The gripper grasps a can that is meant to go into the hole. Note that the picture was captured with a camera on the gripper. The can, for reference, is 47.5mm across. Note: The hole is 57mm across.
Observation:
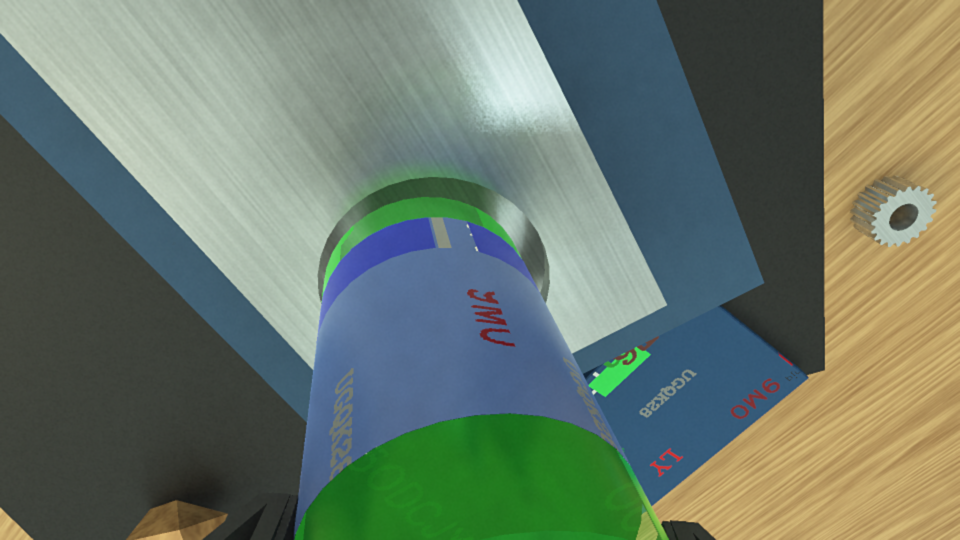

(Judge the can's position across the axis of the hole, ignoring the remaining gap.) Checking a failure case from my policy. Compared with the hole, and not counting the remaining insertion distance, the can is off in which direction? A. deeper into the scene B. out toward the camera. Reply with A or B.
B
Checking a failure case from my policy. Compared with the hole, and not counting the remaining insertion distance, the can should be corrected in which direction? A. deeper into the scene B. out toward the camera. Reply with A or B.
A
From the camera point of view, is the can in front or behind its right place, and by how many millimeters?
In front, 1.7 mm
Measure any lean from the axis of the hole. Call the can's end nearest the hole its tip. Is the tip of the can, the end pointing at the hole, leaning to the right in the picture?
No
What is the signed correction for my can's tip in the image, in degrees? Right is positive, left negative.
5°
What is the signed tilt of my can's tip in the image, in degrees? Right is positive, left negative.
-5°
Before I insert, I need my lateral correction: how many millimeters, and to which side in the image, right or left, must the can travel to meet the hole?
2.5 mm, right
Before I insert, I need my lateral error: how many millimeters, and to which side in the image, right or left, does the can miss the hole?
2.5 mm, left
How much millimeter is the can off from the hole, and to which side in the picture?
2.5 mm to the left
